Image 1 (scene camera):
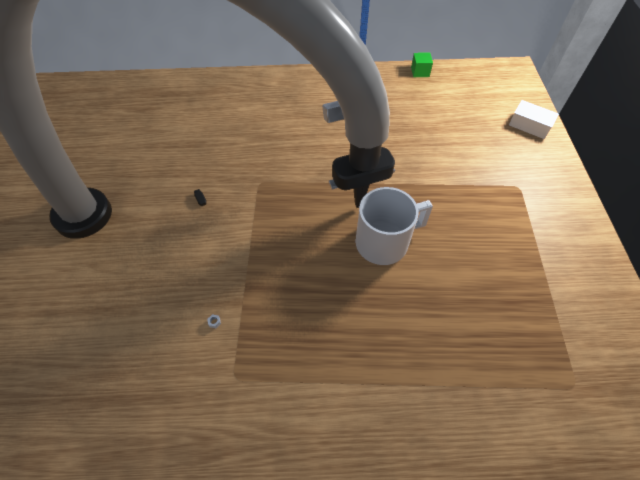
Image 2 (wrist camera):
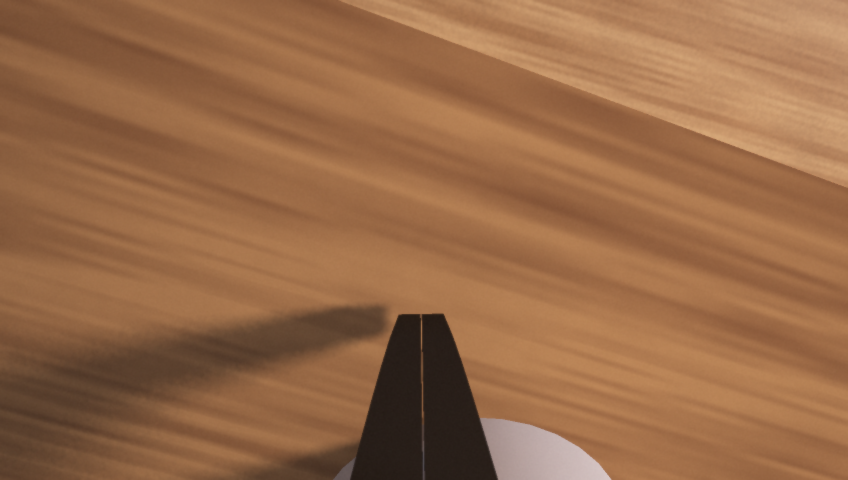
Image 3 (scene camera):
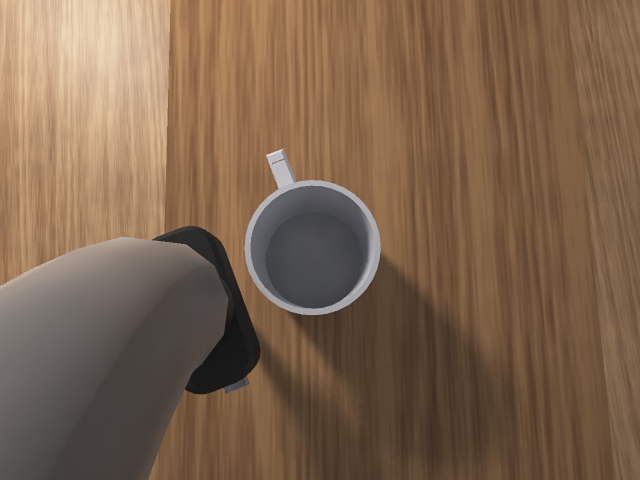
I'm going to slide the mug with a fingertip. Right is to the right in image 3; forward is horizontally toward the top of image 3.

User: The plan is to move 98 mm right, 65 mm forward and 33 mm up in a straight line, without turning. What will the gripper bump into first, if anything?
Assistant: The mug
